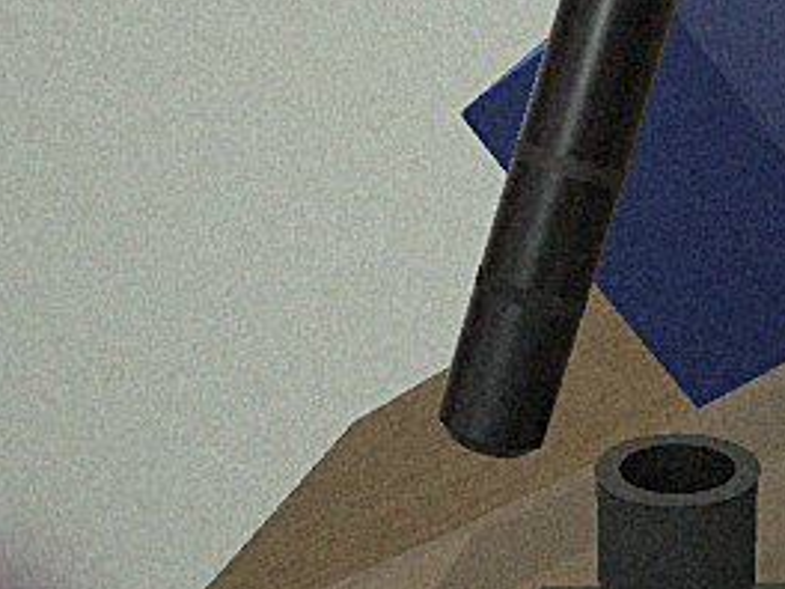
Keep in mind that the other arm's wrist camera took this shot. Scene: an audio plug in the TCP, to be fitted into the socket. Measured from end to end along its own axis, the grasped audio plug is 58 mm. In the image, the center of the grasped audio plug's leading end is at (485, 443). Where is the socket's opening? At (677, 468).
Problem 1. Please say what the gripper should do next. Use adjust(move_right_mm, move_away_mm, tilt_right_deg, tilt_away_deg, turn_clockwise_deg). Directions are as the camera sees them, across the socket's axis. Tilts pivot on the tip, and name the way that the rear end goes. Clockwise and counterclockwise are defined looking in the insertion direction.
adjust(11.2, 3.2, -18, -9, 0)

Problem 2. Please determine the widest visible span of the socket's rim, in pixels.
116

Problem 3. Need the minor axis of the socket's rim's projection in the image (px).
50

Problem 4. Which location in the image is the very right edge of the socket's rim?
(735, 466)

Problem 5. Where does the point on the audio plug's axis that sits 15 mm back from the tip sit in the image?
(559, 197)

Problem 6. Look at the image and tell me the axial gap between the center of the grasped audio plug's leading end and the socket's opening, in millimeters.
3.5

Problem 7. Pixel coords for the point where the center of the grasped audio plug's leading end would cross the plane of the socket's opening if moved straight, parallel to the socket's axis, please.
(487, 495)

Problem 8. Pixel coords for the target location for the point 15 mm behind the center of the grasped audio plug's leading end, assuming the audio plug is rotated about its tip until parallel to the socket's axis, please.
(475, 192)
